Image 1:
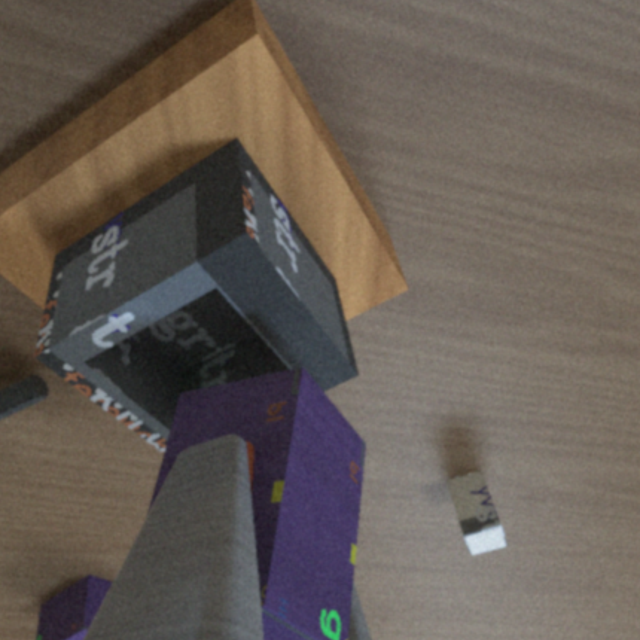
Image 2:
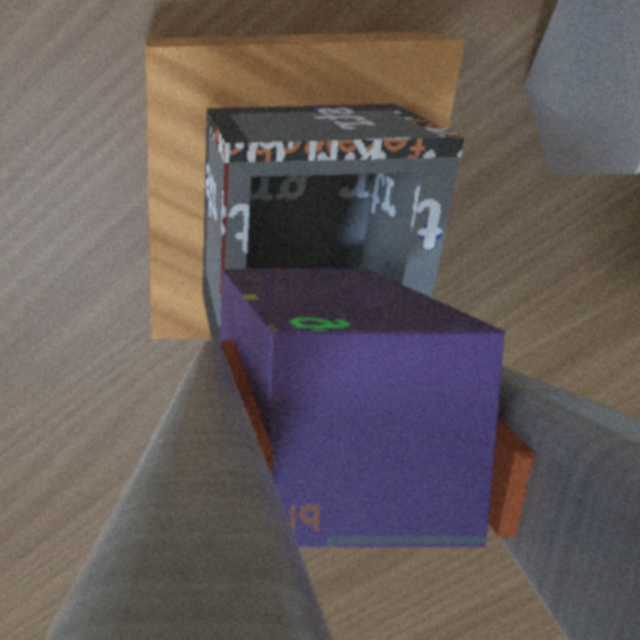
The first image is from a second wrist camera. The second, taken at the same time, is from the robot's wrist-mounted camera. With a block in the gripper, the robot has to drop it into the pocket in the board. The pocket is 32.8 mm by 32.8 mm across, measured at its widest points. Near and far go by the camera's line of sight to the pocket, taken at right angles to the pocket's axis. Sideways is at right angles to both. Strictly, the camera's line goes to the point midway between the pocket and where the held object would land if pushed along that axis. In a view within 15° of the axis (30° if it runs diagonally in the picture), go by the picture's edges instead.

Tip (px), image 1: (275, 417)
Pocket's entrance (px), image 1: (197, 373)
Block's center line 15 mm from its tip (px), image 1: (263, 484)
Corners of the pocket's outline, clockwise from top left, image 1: (83, 362), (216, 287), (303, 383), (182, 441)
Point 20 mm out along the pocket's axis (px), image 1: (199, 449)
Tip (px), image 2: (291, 339)
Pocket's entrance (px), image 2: (327, 252)
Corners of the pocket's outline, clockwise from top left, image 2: (250, 176), (422, 172), (396, 320), (242, 323)
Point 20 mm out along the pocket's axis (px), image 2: (361, 301)
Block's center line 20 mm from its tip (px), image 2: (323, 376)
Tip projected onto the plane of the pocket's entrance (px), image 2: (277, 306)
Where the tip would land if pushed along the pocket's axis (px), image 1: (270, 372)
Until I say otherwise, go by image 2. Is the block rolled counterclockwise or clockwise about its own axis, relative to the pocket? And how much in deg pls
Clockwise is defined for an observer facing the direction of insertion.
1.4° clockwise
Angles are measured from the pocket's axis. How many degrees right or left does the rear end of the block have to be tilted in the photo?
8.2° left.
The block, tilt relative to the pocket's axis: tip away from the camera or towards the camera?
Away
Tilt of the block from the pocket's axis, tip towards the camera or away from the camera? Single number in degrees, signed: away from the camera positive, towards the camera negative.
14.4
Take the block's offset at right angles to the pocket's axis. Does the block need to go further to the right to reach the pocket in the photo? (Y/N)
Y
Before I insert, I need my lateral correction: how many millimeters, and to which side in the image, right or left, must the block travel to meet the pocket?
14.0 mm, right
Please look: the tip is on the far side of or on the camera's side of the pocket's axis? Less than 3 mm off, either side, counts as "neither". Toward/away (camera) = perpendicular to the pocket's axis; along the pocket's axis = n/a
Far side
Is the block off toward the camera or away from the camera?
away from the camera
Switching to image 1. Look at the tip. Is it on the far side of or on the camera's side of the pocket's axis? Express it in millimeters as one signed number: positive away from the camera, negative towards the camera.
1.4
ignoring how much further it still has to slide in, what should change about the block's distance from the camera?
make it closer
